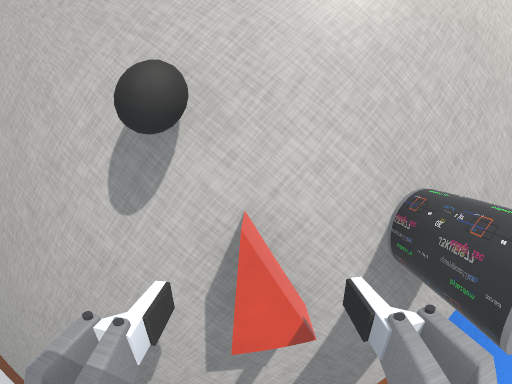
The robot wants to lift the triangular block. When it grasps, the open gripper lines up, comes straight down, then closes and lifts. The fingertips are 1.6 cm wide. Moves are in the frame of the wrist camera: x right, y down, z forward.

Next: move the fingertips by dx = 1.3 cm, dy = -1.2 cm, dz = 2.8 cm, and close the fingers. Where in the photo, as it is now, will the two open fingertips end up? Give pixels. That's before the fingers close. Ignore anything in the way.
(208, 258) and (349, 253)

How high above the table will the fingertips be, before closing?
2.9 cm

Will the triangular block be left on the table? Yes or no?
No

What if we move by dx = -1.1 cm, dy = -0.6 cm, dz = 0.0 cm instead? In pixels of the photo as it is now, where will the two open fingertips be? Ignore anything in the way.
(150, 281) and (323, 282)

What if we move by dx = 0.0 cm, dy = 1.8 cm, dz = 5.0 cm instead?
(197, 289) and (318, 287)
